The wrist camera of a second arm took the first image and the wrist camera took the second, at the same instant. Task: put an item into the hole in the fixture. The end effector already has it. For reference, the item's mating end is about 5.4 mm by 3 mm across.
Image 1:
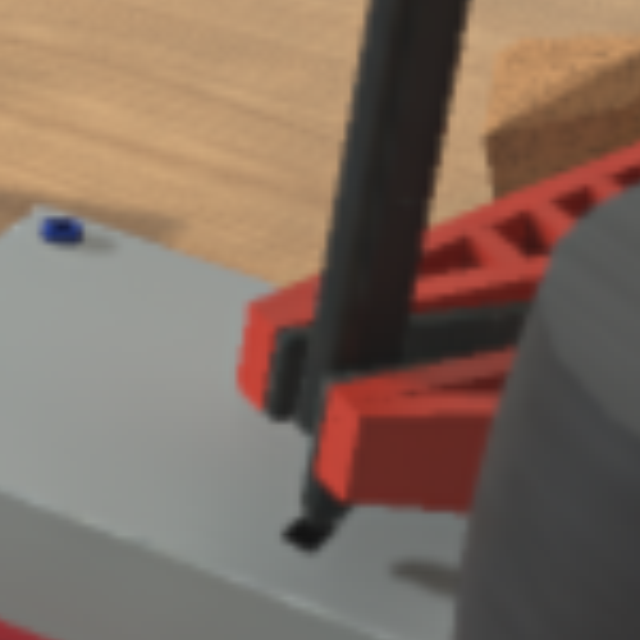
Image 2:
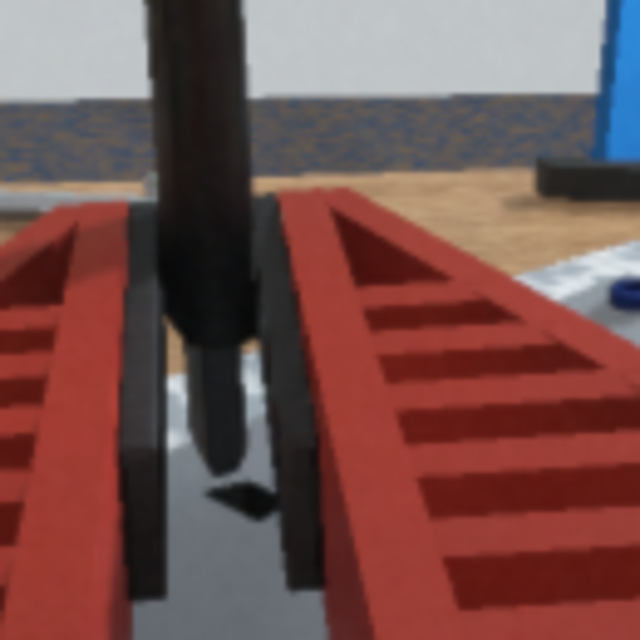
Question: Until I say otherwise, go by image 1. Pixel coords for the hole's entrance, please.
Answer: [308, 533]
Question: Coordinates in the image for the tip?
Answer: [323, 519]
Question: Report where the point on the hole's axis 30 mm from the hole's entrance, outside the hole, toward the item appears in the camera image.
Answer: [364, 230]
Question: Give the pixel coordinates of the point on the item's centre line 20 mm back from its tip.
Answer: [361, 319]
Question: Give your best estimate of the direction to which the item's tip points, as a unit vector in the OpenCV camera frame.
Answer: [-0.10, 0.75, 0.66]
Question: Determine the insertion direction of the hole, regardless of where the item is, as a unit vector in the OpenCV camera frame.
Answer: [-0.10, 0.75, 0.66]
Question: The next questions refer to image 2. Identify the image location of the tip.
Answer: [220, 465]
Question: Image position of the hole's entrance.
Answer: [249, 498]
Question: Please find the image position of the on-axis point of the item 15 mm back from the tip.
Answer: [208, 250]
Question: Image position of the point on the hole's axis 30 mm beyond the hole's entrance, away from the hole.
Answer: [225, 60]
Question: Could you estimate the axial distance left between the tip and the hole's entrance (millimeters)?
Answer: 2.6
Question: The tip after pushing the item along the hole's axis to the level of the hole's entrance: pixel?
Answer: [223, 501]
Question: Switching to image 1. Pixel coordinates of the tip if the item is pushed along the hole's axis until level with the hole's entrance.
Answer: [318, 544]
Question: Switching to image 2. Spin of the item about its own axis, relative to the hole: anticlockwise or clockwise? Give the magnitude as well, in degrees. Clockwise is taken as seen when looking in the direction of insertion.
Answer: Hard to tell from this view: probably between 29° clockwise and 1° clockwise. I'd look again from closer, or from another side.
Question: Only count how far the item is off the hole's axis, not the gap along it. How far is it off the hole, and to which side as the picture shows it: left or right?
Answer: 1.8 mm to the left
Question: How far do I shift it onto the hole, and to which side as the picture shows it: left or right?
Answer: 1.8 mm to the right
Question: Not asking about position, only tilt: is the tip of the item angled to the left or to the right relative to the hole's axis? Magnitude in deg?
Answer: 0°
